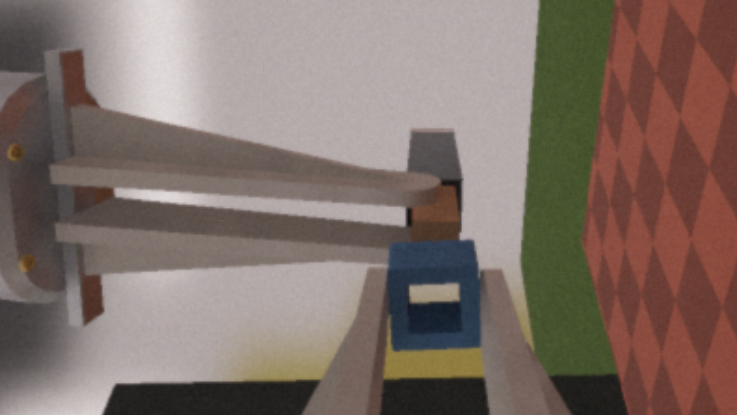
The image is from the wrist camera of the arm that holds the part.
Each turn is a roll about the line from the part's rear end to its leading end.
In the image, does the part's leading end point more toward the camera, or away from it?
away
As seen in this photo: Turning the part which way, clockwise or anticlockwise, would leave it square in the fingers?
clockwise
